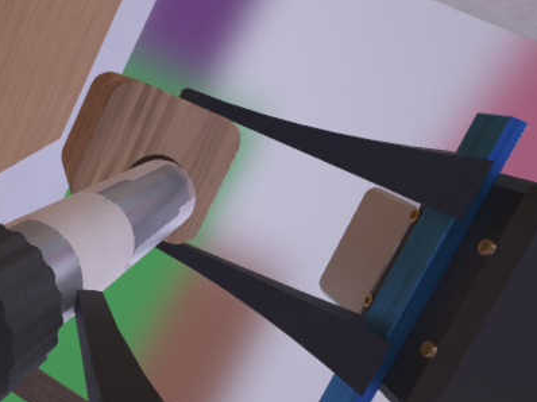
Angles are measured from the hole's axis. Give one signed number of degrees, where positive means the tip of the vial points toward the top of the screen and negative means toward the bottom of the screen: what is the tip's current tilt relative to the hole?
-2
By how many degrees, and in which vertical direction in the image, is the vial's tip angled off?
2° down
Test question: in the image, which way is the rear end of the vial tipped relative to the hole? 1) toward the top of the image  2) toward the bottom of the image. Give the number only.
1
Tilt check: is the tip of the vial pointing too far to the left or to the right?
right
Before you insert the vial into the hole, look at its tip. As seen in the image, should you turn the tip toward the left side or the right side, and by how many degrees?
The left side, 30 degrees
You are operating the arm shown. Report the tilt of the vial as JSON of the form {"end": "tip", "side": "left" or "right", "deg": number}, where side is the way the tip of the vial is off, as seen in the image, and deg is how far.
{"end": "tip", "side": "right", "deg": 30}
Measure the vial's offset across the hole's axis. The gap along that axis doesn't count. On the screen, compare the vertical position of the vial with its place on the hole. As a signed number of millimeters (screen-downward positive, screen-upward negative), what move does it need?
+2.3 mm
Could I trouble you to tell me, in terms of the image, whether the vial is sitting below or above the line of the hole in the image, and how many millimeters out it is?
Above, 2.3 mm
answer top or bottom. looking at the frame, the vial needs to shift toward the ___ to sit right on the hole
bottom
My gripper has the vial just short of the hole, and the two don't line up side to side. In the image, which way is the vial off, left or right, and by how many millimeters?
Left, 2.2 mm
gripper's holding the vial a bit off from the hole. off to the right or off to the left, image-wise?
to the left
